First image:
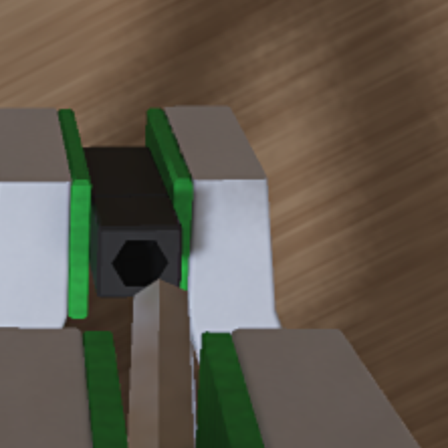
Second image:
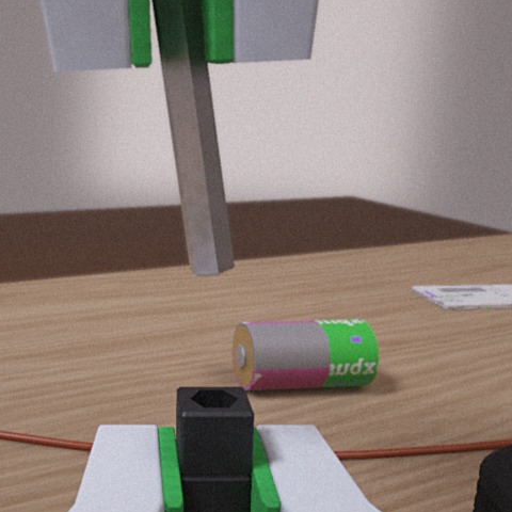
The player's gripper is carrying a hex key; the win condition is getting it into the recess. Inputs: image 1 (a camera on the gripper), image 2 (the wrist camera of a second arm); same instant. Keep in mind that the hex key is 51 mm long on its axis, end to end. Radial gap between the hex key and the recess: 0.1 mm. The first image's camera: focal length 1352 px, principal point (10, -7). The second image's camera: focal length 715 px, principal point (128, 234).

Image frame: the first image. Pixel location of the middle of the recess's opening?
(140, 263)
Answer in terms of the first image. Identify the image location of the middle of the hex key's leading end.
(162, 306)
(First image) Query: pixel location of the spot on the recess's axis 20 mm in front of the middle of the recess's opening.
(172, 362)
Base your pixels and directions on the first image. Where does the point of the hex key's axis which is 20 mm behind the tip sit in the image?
(162, 426)
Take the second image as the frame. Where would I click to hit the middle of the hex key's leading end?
(212, 270)
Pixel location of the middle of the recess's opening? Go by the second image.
(214, 398)
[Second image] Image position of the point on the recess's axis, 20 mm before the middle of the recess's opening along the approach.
(218, 238)
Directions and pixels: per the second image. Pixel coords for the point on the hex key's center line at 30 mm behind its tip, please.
(177, 18)
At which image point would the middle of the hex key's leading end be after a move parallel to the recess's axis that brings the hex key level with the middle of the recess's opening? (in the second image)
(209, 388)
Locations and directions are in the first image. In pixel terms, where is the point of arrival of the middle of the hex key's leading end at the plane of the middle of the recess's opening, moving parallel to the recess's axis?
(139, 235)
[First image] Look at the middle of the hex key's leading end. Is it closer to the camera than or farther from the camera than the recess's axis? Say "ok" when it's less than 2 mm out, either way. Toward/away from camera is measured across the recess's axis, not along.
closer
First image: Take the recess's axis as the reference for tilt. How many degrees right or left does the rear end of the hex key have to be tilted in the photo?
8° right.
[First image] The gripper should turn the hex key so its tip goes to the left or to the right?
So the tip goes to the left.
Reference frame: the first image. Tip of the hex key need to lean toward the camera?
Yes
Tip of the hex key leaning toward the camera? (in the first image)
No
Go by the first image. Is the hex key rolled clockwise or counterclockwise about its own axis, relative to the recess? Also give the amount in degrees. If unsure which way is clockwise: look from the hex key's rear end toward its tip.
clockwise, 22 degrees
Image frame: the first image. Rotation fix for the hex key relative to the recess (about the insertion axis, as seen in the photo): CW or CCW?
CCW
